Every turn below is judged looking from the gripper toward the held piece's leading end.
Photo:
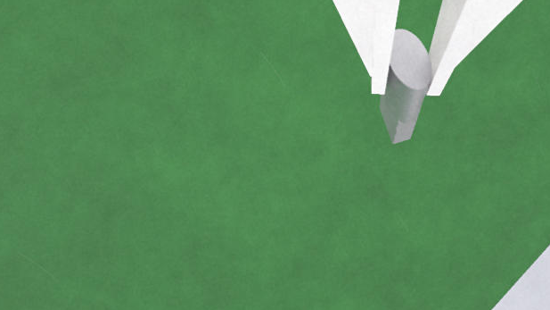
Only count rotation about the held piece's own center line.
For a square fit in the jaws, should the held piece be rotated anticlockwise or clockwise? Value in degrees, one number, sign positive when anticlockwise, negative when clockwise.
-19
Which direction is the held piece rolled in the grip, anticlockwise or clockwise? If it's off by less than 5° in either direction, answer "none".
Anticlockwise
